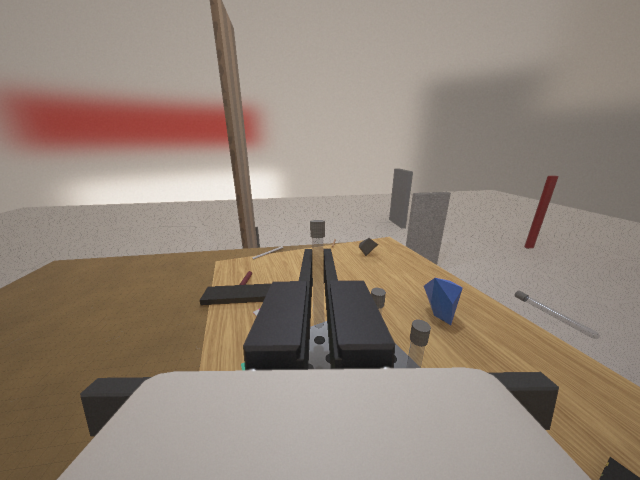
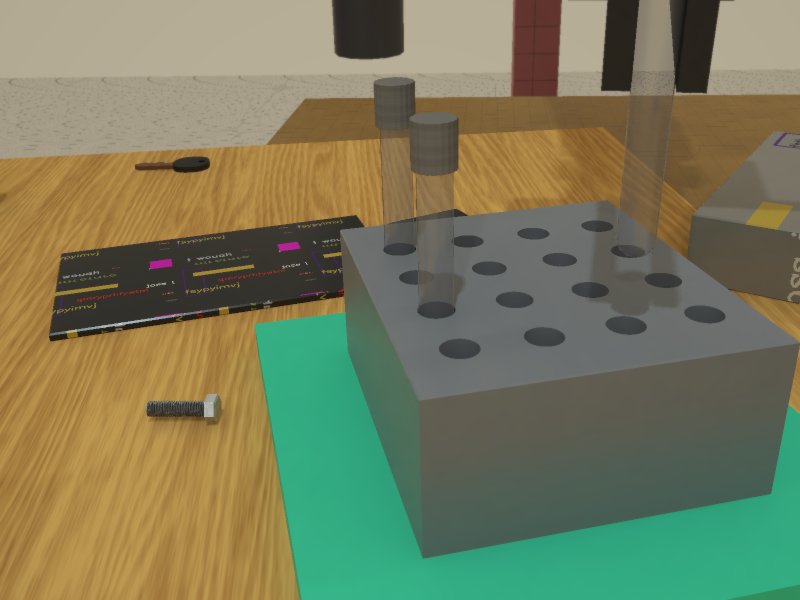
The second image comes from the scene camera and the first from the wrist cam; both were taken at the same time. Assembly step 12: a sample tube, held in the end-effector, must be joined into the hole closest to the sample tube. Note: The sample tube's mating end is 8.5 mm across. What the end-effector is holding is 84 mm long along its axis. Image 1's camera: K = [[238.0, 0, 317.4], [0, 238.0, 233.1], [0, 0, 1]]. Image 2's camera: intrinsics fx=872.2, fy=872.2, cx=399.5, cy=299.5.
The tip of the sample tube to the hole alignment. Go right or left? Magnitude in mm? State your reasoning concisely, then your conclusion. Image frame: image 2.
Leading end at [634, 254], hole at [626, 325]
Gap along the axis ≈ 16.3 mm
Pushed straight in, it lands at [628, 319]
Its miss has a component of 1.8 px right
Scale that way ≈ 4.48 px/mm
Offset = 1.8 / 4.48 = 0.4 mm
So: Left, 0.4 mm
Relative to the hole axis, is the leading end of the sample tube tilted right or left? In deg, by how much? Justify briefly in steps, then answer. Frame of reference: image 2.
Leading end at [634, 254]
50 mm back along its center line: [658, 33]
If it were straight, that would be at [656, 22]
The difference has a component of 2.9 px right
At about 5.32 px/mm, that's 2.9 / 5.32 = 0.5 mm
Its tail end leans asin(0.5 / 50) = 1° that way, so its leading end points left
So: Left, 1°
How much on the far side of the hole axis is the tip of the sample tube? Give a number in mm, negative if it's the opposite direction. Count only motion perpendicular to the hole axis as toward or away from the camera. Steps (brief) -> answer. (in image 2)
Image 2: leading end at [634, 254], hole at [626, 325]
Image 1: leading end at [318, 327], hole at [319, 340]
Let g be the gap along the axis, d the offset away from image 2's camera, and s the offset to the right in image 2
s ≈ 0.4 mm
In image 2 it looks 16.0 mm out along the axis: 0.89 g + 0.46 d = 16.0
In image 1 it looks 9.2 mm out along the axis: 0.71 g - 0.71 d + 0.02 s = 9.2
Solving: g = 16.3 mm, d = 3.3 mm
So: 3.3
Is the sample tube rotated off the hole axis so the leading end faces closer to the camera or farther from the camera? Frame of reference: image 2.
Farther
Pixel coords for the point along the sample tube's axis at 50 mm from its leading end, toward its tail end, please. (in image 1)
[318, 266]
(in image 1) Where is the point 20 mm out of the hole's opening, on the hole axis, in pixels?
[319, 320]
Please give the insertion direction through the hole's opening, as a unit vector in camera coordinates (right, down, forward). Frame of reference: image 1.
[0.01, 0.93, 0.36]
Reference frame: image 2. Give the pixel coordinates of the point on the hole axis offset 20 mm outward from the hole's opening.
[633, 244]
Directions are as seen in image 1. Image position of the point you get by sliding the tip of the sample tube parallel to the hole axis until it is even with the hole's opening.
[319, 343]
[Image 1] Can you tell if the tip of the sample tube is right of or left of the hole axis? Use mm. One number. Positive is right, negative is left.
-0.5
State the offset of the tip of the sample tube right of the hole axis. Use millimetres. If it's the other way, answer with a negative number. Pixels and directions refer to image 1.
-0.5
